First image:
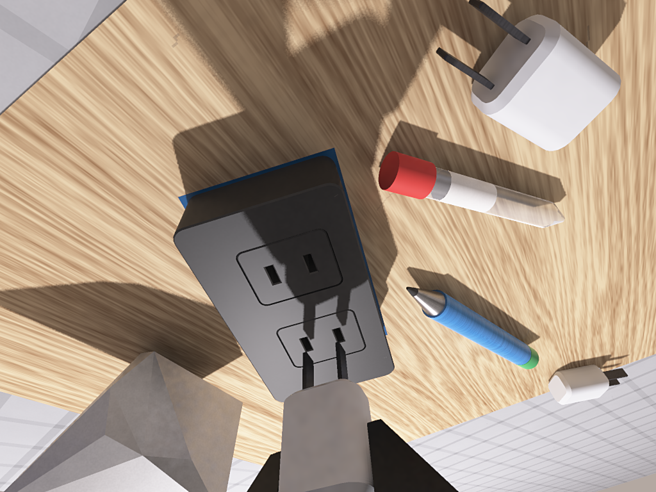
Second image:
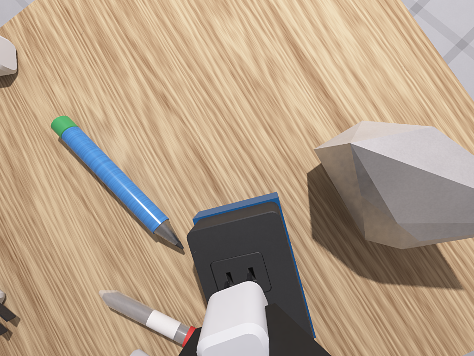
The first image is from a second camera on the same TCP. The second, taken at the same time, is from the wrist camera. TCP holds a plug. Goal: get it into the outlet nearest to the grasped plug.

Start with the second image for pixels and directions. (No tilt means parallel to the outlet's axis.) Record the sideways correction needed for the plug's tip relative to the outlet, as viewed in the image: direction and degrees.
Right, 3°
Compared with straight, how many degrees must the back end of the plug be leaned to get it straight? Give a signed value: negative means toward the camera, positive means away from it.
+2°
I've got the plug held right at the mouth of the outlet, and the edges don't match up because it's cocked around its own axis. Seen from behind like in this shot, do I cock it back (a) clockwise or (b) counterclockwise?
a
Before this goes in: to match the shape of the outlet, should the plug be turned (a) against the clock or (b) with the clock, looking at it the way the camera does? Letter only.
b
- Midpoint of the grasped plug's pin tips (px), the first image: (324,351)
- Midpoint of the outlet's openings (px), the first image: (322,340)
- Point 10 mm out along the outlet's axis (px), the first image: (325,361)
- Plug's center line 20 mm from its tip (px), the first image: (326,402)
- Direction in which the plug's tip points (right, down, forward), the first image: [-0.04, -0.58, 0.81]
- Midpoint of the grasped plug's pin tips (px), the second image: (239,282)
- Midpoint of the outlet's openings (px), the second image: (240,276)
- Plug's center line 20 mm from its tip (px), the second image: (238,304)
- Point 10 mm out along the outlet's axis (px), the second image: (238,286)
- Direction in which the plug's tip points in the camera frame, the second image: [0.04, -0.13, 0.99]
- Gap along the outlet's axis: 5.5 mm
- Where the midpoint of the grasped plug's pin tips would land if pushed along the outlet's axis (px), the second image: (240,276)
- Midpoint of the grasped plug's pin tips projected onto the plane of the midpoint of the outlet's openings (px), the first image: (322,340)
